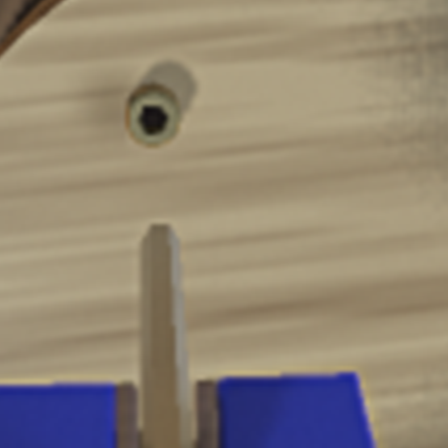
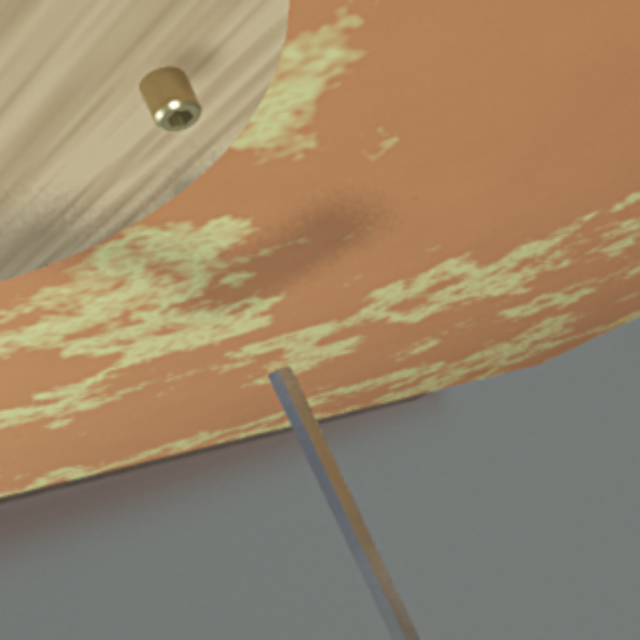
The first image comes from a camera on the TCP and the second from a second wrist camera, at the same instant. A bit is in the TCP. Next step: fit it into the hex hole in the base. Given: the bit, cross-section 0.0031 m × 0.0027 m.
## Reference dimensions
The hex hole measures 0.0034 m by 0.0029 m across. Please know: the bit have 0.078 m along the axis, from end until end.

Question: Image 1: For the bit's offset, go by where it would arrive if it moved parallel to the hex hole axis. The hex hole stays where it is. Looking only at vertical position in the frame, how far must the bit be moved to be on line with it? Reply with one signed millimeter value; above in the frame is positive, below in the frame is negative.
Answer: +3.3 mm
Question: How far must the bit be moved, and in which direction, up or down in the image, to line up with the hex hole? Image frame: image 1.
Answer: 3.3 mm up
